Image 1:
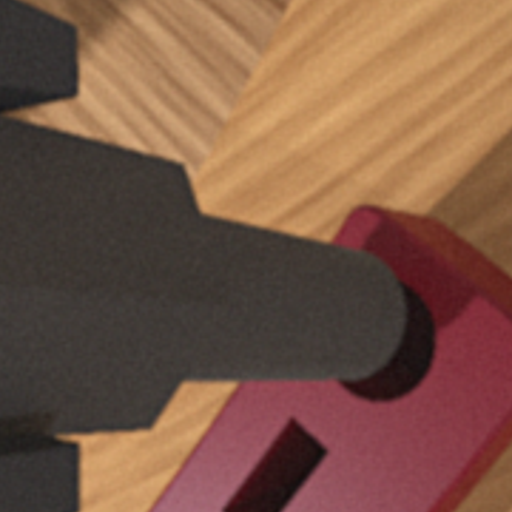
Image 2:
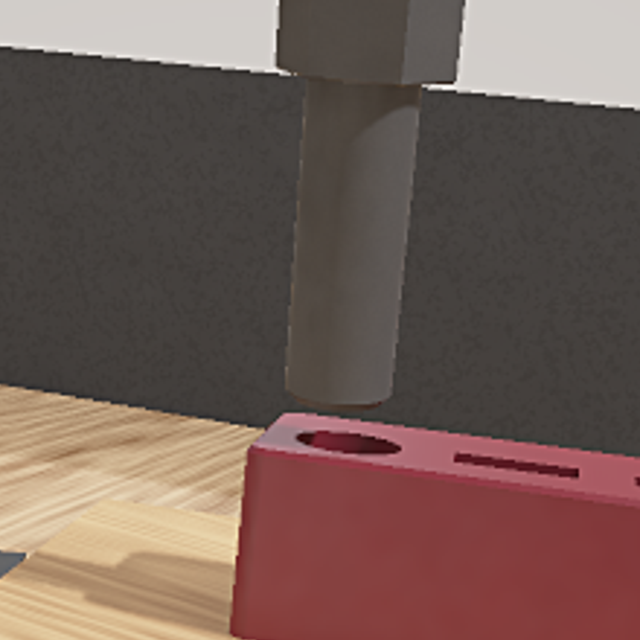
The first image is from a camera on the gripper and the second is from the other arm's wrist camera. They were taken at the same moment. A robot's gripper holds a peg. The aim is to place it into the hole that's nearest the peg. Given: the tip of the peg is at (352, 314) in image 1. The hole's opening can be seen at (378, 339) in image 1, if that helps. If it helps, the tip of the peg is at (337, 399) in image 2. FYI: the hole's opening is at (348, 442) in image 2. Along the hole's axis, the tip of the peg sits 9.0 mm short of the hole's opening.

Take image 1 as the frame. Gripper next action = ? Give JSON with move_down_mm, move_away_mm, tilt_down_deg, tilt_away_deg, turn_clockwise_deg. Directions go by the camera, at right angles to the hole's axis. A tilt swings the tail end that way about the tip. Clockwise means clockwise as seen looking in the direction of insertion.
{"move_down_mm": 4.6, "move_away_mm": -0.7, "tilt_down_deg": 5, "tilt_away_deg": -4, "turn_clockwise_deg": 0}
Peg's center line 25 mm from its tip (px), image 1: (275, 306)
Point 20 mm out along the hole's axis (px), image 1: (333, 346)
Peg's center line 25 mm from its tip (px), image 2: (348, 271)
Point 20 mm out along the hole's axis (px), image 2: (360, 342)
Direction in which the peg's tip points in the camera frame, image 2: [-0.06, 0.89, 0.44]
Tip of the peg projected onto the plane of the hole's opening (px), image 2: (331, 444)
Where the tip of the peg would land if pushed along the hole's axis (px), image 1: (371, 313)
